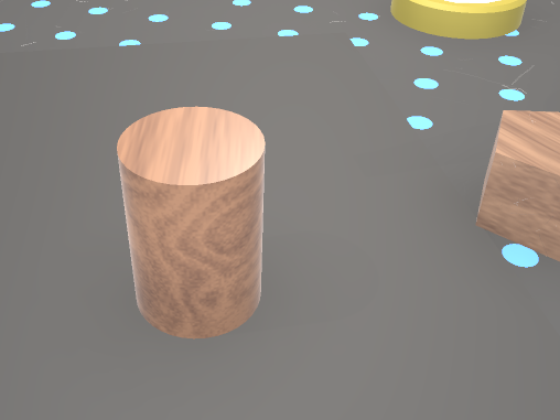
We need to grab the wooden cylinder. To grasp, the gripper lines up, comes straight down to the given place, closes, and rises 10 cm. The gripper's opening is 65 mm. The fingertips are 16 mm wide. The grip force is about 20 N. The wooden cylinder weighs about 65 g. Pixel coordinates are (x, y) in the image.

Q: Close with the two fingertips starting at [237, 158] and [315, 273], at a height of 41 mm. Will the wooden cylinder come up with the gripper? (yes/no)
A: no
